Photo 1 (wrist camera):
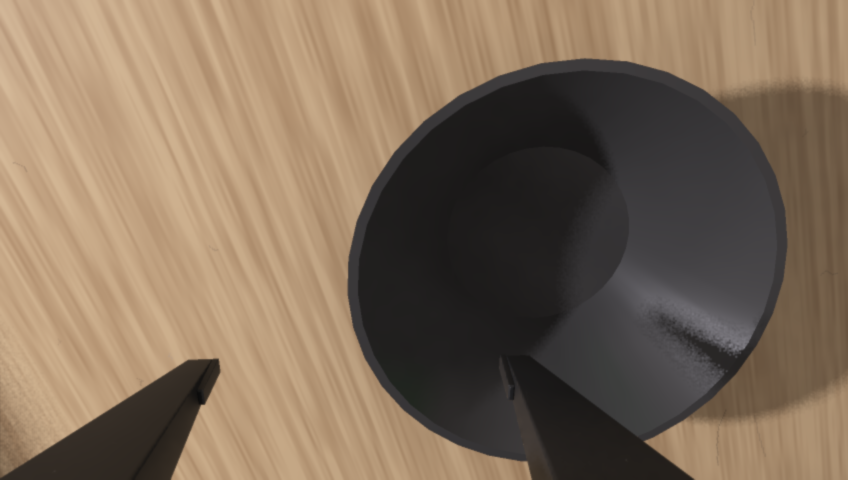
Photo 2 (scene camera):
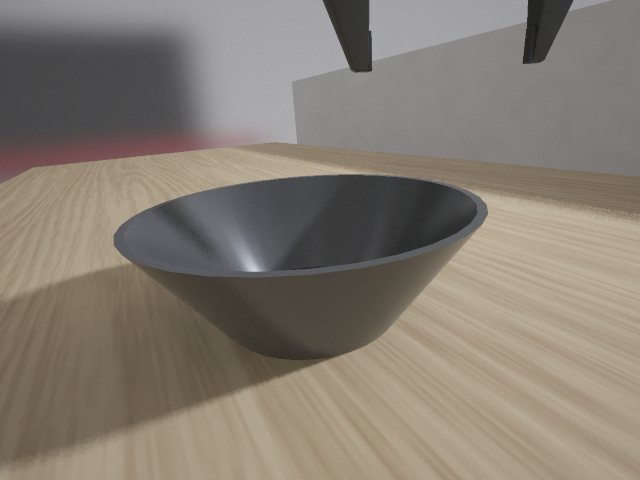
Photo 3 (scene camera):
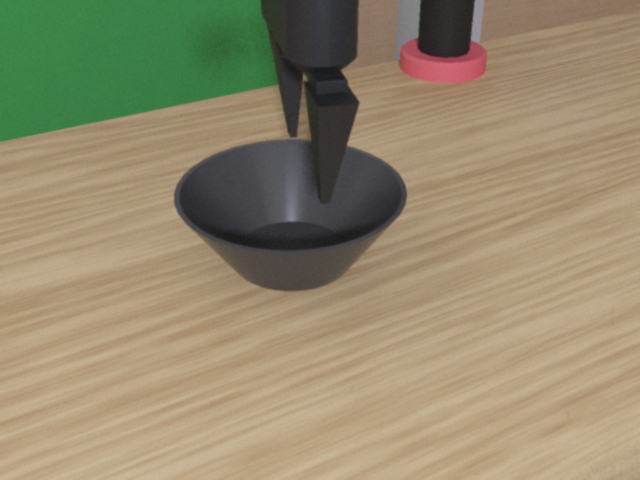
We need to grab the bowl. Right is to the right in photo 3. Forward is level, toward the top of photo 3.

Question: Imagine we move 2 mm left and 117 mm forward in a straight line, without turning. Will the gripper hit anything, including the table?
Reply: No.
